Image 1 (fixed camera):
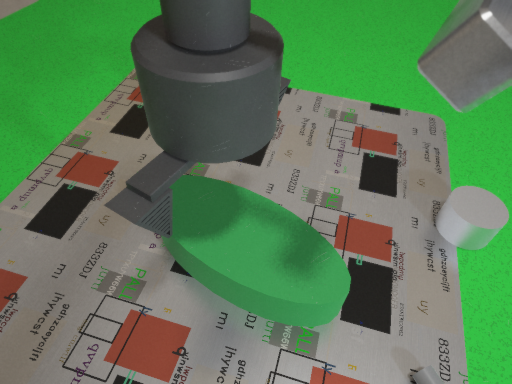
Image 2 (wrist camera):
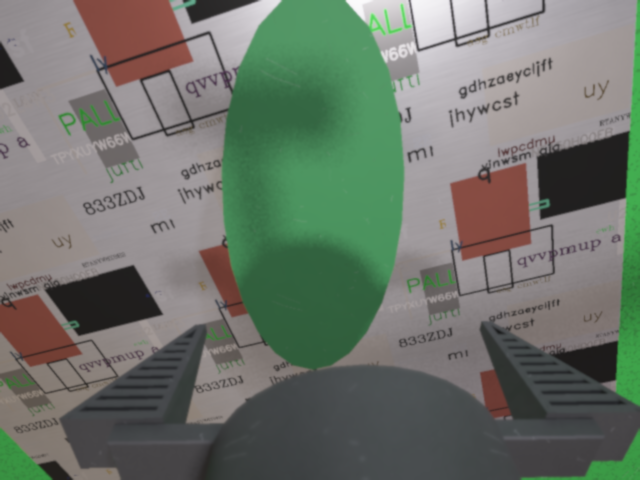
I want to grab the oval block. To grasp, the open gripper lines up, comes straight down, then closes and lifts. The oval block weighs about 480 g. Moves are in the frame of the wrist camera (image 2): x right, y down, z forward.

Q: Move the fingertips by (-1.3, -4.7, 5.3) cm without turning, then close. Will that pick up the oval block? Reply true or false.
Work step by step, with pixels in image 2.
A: Open fingertips: (207, 210) and (413, 209)
Their height above the table: 3.2 cm
Way in: clear.
The fingers overlap it by 1.0 cm from their tips.
Width at the pads: 8.3 cm
Once gripped, the pads press on it head-on.
Weight: about 480 g
Center of mass: (313, 203), 0.1 cm horizontally from the middle of where it's gripped
The pads can hold that.
Answer: true
